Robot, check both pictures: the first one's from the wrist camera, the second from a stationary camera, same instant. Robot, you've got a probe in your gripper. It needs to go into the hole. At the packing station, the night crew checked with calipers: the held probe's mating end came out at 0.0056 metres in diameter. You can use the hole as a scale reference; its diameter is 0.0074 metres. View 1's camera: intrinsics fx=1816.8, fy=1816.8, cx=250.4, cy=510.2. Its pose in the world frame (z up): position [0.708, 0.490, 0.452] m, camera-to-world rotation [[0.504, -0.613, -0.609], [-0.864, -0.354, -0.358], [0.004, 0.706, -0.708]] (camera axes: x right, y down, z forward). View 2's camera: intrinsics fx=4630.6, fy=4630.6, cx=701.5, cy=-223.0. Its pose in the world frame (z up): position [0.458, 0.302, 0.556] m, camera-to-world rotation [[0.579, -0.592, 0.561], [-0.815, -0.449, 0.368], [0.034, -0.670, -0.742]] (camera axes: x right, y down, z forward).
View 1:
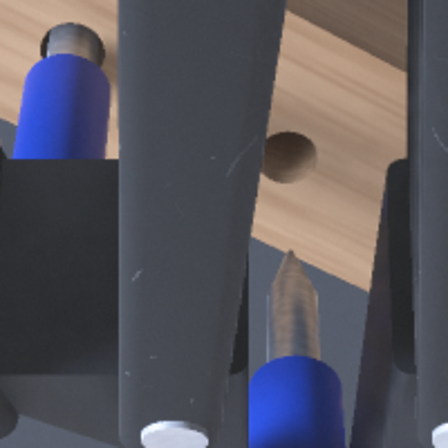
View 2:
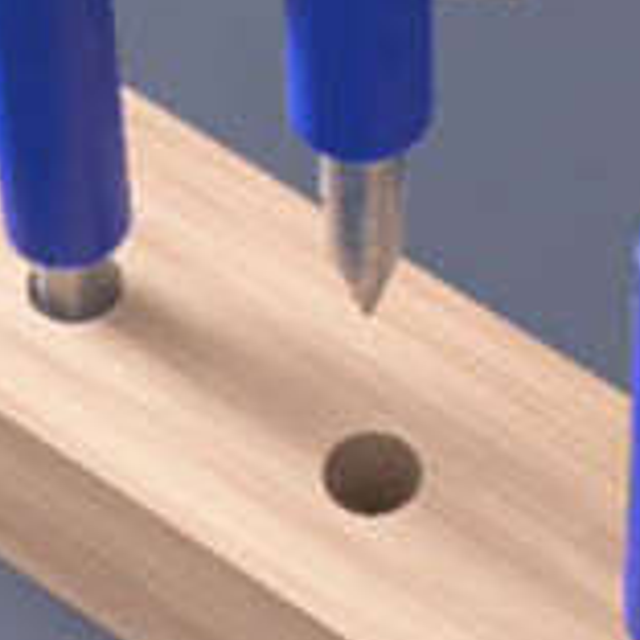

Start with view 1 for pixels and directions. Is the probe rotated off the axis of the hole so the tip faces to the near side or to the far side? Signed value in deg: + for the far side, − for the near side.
0.0
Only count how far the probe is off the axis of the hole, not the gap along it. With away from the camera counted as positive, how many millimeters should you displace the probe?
0.6 mm
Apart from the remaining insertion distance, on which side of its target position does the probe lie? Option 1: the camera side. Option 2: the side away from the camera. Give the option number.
1
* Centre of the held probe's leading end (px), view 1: (290, 253)
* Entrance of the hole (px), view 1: (287, 157)
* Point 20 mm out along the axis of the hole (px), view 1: (290, 260)
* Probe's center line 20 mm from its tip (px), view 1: (294, 370)
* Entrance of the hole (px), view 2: (372, 473)
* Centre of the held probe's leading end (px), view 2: (368, 310)
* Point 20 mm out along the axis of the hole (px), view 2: (366, 314)
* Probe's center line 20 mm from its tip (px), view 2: (362, 136)
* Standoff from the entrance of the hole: 19.6 mm
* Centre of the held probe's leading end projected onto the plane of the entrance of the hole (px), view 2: (373, 466)
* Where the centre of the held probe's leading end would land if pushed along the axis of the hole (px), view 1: (287, 153)
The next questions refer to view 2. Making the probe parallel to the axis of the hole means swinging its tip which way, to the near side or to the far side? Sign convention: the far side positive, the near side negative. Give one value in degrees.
0.0
